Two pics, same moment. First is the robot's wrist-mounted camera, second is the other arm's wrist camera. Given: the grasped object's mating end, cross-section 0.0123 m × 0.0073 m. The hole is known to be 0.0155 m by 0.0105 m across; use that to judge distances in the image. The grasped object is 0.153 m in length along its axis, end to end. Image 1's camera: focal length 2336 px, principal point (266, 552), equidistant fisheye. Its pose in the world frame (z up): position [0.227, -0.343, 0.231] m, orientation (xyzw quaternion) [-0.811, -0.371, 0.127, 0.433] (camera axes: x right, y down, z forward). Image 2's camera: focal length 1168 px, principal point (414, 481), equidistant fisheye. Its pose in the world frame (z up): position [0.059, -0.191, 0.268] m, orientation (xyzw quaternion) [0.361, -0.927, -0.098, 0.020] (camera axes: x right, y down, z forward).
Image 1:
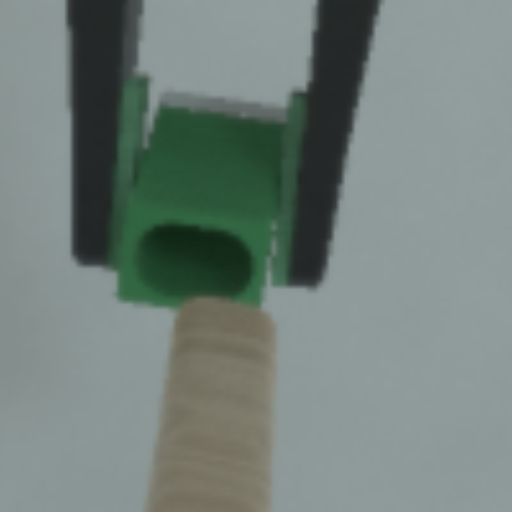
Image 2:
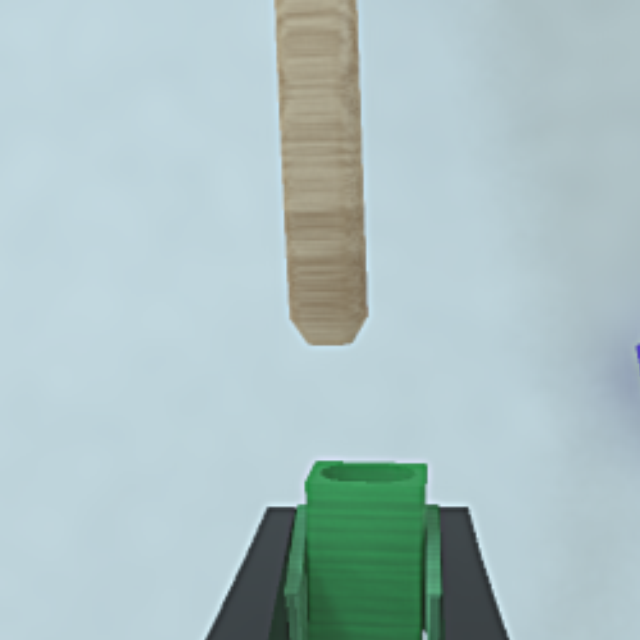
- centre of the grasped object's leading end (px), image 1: (226, 317)
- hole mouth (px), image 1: (193, 263)
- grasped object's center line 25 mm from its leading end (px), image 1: (219, 398)
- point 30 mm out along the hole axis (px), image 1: (169, 369)
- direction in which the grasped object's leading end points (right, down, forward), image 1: [0.02, -0.44, 0.90]
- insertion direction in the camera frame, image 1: [0.07, -0.52, 0.85]
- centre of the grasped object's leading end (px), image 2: (330, 341)
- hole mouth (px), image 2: (367, 473)
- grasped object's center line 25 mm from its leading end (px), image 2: (322, 181)
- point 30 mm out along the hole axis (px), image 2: (368, 288)
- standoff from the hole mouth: 22.0 mm
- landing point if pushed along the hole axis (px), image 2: (330, 478)
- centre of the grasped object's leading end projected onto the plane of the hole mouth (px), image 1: (240, 242)

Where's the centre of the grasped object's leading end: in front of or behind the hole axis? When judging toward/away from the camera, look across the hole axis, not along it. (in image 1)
in front

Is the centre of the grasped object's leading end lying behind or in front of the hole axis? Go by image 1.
in front

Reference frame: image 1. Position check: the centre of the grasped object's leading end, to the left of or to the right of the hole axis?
right

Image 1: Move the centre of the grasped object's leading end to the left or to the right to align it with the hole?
left

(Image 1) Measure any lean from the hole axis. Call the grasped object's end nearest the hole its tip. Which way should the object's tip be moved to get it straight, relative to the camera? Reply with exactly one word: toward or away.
toward

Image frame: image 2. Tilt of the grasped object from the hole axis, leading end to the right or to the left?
right

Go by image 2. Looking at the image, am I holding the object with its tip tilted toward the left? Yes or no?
No
